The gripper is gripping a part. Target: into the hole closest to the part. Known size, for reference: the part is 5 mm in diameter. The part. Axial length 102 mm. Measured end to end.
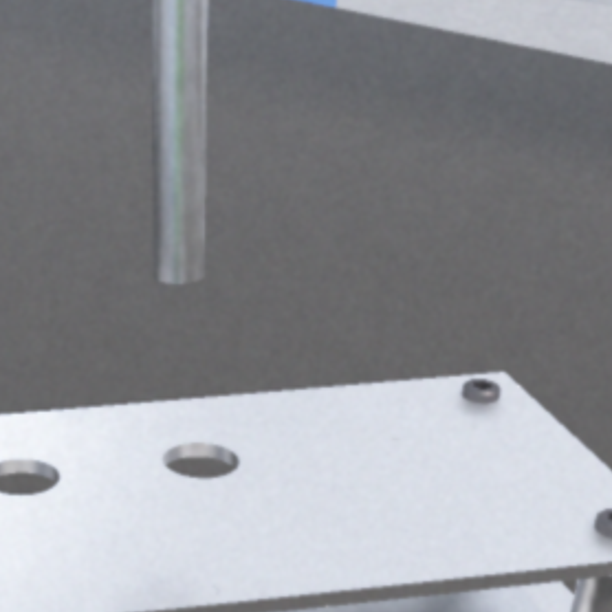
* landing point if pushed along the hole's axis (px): (169, 459)
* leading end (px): (178, 275)
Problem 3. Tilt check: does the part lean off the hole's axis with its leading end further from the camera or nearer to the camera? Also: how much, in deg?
3 deg nearer
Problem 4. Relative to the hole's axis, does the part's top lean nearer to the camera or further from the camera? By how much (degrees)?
3 deg further
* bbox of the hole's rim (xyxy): [162, 442, 239, 478]
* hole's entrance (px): (200, 460)
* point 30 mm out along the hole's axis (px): (218, 179)
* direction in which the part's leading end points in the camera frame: [0.05, 0.87, 0.49]
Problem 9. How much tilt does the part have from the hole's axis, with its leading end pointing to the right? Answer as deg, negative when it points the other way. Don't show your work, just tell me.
3
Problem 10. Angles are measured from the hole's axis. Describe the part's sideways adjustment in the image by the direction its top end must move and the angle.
Right, 3°
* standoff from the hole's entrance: 20 mm
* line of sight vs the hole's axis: 63 deg
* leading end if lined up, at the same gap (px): (212, 275)
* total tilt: 4 deg
